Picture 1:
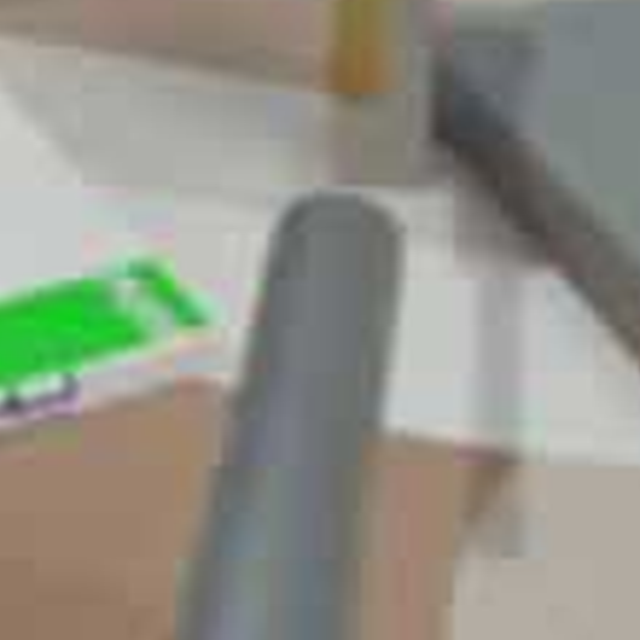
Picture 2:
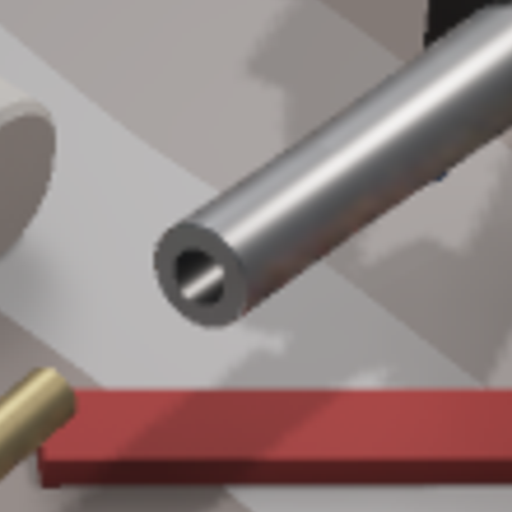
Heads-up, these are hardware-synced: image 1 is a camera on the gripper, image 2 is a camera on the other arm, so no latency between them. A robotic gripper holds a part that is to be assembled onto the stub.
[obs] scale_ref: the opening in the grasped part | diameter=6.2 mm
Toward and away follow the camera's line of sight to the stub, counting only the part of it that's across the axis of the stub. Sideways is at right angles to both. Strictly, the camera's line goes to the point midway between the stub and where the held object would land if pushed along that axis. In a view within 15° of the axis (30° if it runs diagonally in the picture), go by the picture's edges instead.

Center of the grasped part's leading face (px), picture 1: (338, 245)
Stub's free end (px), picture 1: (354, 78)
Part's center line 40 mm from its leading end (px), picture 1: (271, 599)
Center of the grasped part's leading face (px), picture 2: (198, 277)
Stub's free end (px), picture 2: (51, 394)
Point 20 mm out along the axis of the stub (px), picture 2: (171, 291)
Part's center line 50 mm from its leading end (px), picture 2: (455, 97)
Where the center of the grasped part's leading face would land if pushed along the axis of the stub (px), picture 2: (45, 410)
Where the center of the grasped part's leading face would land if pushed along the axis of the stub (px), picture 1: (358, 101)

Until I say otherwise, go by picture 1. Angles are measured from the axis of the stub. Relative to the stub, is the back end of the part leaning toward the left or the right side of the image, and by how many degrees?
Toward the left side, 2 degrees

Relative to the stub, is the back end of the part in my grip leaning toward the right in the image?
No

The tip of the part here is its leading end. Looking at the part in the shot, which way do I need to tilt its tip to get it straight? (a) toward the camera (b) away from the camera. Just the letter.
b

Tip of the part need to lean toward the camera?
No

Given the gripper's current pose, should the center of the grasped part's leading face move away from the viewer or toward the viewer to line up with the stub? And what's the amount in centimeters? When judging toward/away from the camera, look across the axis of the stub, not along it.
Toward, 0.23 cm

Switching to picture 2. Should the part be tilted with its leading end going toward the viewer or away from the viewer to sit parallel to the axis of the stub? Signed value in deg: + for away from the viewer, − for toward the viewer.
+3

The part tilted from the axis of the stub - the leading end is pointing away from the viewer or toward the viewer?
Toward

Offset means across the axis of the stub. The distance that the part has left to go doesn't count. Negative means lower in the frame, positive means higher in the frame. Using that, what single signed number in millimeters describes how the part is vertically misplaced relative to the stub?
-0.8 mm

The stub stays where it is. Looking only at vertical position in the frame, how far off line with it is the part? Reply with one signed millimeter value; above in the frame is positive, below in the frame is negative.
-0.8 mm
